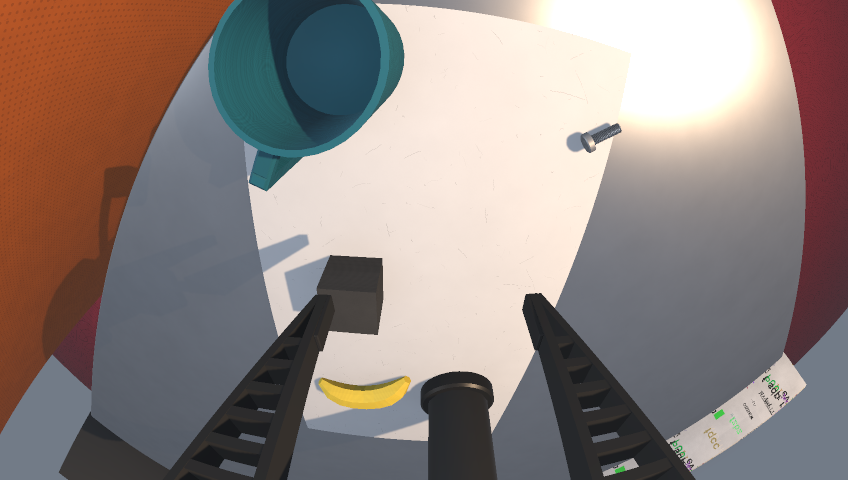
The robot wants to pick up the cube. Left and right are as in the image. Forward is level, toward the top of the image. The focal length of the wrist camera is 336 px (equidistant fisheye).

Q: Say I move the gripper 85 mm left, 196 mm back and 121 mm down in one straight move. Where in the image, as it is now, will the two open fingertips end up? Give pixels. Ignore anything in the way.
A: (313, 361) and (380, 365)

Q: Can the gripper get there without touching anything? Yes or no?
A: Yes

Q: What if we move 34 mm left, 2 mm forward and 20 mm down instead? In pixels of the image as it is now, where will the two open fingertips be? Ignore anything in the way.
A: (273, 266) and (436, 267)

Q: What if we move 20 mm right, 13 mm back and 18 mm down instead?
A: (390, 298) and (550, 295)

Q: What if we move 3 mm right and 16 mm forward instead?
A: (333, 270) and (537, 269)

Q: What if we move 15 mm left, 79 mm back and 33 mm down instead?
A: (343, 361) and (463, 362)
